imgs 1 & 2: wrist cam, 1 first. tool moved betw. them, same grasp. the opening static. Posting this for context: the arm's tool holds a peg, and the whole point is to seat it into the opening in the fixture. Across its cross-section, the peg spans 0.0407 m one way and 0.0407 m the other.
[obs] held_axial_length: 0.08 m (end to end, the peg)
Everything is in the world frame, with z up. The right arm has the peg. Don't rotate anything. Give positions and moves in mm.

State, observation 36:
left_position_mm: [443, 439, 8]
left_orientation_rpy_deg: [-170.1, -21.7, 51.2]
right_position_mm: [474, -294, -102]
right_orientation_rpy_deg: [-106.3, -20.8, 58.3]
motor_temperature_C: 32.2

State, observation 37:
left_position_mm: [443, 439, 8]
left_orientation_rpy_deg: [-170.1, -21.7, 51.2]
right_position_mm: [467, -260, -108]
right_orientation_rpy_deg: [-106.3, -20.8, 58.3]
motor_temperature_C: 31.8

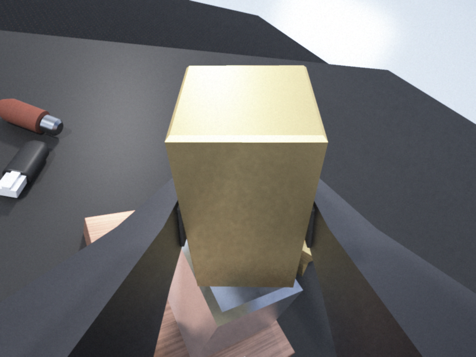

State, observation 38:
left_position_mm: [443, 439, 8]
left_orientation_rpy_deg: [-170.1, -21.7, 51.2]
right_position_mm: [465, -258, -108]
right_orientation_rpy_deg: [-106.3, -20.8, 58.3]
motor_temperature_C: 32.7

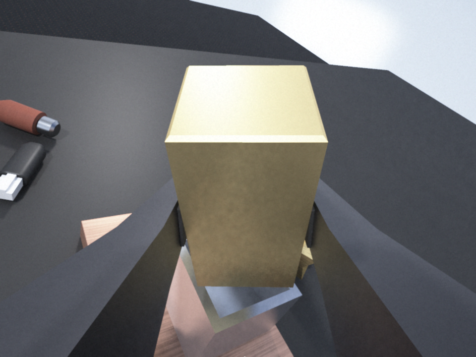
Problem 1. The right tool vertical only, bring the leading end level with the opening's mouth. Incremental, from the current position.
[0, 0, -16]
